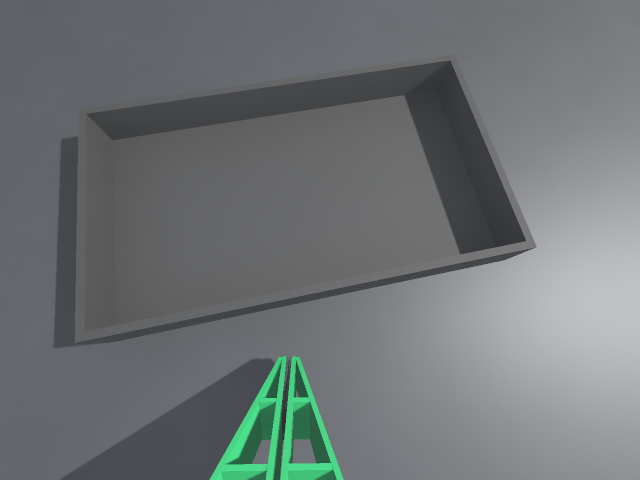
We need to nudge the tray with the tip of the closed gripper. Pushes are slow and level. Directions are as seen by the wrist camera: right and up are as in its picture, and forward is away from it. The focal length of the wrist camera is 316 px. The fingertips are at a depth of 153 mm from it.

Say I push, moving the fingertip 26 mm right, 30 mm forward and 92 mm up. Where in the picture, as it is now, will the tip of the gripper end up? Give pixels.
(339, 190)

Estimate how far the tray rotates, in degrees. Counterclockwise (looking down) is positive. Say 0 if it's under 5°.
18
